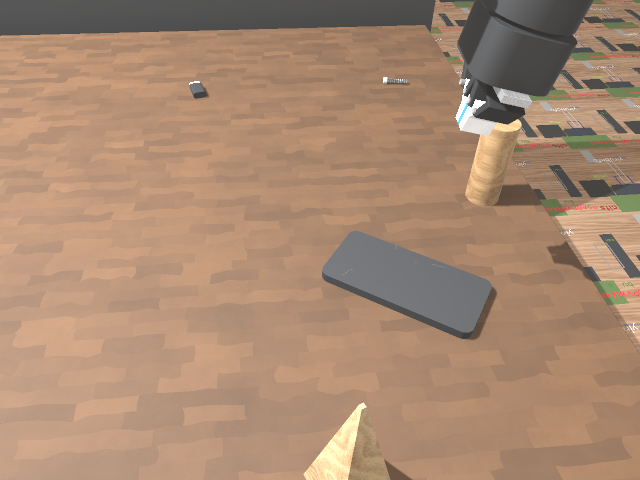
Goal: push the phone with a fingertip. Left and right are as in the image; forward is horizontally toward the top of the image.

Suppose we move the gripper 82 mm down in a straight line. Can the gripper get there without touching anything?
Yes
